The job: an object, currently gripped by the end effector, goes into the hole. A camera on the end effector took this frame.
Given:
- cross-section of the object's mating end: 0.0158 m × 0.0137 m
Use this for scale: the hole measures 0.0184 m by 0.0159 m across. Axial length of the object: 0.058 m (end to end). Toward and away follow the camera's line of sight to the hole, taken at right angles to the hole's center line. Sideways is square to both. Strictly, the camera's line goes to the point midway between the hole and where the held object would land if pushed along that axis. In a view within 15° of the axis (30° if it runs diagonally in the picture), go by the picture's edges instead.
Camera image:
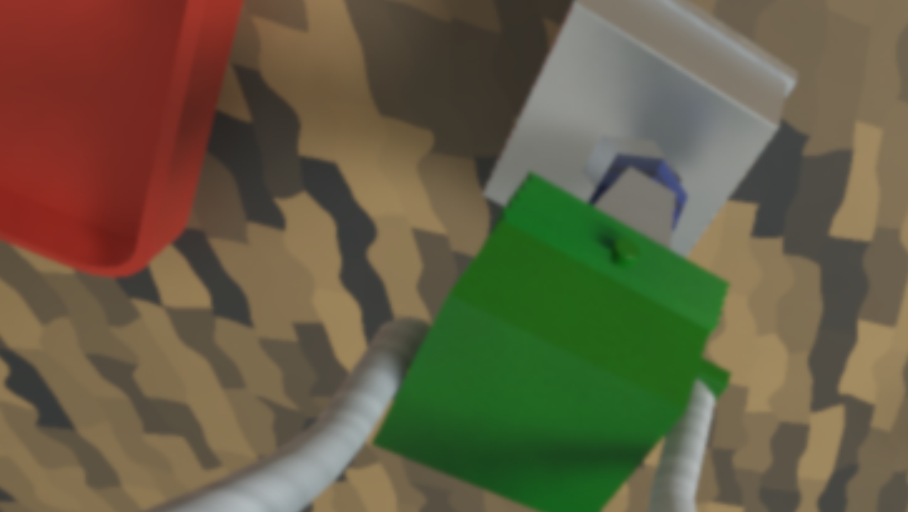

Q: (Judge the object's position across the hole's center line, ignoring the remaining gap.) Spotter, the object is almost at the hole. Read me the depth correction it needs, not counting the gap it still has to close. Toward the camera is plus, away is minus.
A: -4.9 mm
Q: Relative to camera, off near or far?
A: Near
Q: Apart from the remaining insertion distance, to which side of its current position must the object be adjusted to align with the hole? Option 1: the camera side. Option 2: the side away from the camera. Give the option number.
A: 2
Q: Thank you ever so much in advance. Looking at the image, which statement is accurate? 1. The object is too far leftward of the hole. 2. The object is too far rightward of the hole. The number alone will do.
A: 2
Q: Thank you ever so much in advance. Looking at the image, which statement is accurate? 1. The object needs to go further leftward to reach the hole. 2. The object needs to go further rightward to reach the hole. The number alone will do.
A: 1
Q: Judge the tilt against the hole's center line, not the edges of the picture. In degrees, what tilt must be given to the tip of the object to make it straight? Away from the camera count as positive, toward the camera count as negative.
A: -2°
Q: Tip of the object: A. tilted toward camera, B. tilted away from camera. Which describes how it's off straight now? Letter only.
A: B
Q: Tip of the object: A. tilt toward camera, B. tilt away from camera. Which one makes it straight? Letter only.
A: A
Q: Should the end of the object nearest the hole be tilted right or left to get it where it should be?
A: left
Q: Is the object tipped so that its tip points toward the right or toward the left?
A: Its tip points toward the right.
